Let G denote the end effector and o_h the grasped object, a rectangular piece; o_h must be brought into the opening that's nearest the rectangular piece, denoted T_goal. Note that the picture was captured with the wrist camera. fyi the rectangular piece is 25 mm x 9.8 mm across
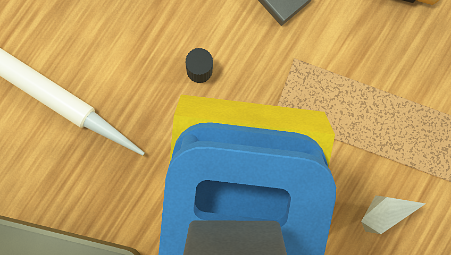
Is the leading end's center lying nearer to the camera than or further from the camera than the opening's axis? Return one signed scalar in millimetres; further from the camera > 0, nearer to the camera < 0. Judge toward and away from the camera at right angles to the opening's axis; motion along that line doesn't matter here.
1.9
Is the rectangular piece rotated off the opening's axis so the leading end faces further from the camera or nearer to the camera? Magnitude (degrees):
further, 8 degrees
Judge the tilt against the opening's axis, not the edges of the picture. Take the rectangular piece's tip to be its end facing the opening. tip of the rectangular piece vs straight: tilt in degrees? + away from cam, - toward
+8°
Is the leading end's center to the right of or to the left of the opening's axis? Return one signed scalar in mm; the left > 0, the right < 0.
2.1
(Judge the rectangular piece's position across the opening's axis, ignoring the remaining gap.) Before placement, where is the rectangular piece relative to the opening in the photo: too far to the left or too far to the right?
It's too far to the left.
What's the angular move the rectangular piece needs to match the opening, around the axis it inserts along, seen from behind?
7 degrees clockwise
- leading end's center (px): [234, 237]
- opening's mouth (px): [241, 204]
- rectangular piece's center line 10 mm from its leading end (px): [234, 252]
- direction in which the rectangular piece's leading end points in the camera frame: [0.01, -0.20, 0.98]
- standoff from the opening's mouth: 16.0 mm
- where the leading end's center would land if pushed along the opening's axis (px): [234, 210]
